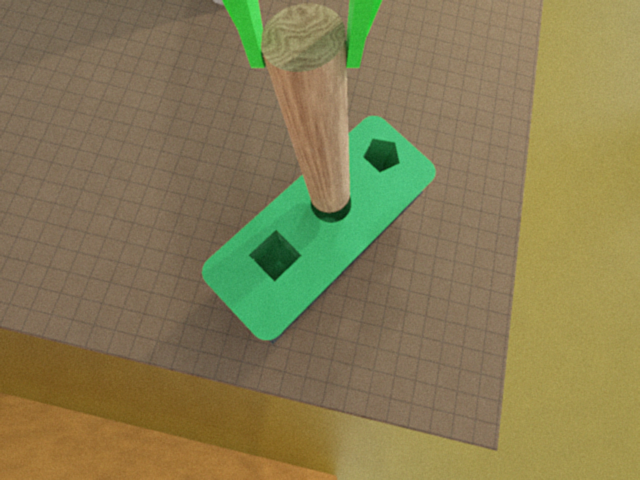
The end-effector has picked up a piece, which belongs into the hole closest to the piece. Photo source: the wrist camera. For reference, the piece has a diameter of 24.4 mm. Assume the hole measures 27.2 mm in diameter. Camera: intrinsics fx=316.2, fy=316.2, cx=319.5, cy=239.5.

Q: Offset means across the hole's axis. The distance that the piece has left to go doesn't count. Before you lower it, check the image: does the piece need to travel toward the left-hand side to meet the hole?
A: No
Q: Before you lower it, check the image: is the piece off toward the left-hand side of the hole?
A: Yes
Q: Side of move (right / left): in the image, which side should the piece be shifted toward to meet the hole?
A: Right
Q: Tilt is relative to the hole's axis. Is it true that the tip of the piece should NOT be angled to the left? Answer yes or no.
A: no
